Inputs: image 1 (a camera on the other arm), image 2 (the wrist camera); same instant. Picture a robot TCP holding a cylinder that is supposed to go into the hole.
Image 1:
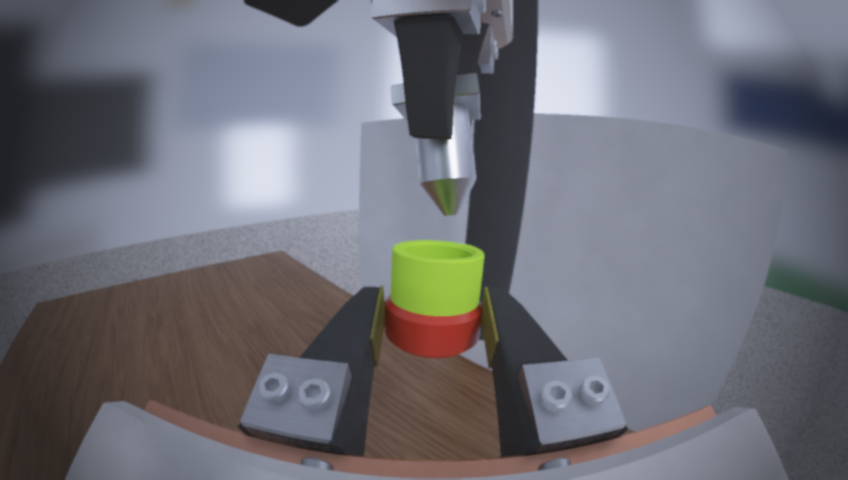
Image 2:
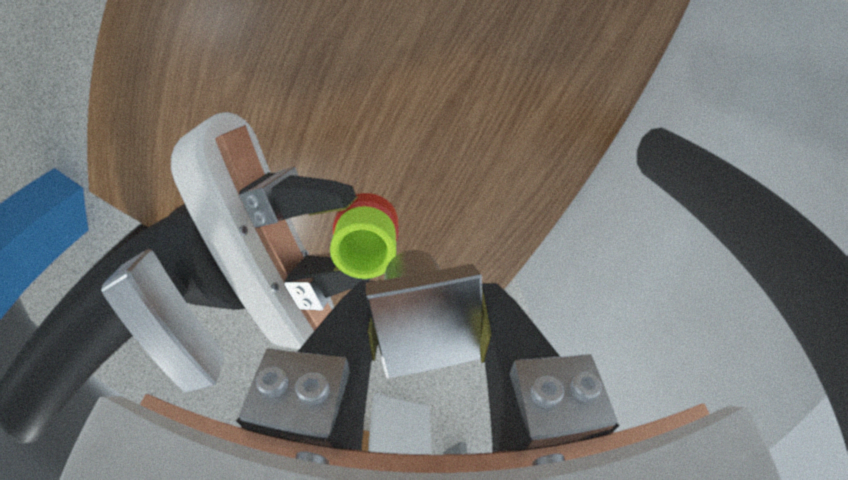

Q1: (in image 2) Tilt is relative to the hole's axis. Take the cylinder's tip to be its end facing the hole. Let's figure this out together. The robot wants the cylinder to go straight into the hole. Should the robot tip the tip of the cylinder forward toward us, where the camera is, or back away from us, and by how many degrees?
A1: Forward toward us, 10.4 degrees.
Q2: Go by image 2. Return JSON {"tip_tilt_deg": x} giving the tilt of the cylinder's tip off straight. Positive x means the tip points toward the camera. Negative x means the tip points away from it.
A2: {"tip_tilt_deg": -10.4}
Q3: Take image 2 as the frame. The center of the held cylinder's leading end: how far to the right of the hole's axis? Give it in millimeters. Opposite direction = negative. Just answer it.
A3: 16.8
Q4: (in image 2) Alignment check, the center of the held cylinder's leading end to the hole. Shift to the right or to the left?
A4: Left
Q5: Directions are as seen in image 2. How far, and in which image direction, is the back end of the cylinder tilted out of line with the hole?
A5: 3.8° to the right
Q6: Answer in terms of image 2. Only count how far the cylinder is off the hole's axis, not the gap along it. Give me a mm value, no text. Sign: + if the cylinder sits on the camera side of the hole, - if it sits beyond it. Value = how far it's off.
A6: 1.3
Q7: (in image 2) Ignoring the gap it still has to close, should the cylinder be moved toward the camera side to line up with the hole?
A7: No
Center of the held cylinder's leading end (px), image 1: (450, 215)
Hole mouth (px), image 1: (438, 249)
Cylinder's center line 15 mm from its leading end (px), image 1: (446, 170)
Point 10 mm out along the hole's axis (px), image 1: (440, 213)
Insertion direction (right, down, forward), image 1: [-0.06, 0.98, 0.19]
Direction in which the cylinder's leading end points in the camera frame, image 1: [0.09, 0.99, 0.07]
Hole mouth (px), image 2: (363, 252)
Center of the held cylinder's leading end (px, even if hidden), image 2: (407, 261)
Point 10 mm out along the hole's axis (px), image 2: (361, 268)
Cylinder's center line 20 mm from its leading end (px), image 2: (416, 288)
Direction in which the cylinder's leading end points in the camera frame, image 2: [-0.18, -0.35, 0.92]
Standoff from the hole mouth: 7.8 mm
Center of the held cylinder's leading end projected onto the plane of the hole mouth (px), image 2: (406, 250)
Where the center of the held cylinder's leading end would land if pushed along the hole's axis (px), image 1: (449, 238)
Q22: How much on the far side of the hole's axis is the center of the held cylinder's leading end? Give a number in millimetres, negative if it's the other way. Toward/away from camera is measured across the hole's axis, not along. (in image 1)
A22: 16.5
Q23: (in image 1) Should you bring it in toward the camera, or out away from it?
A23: In toward the camera
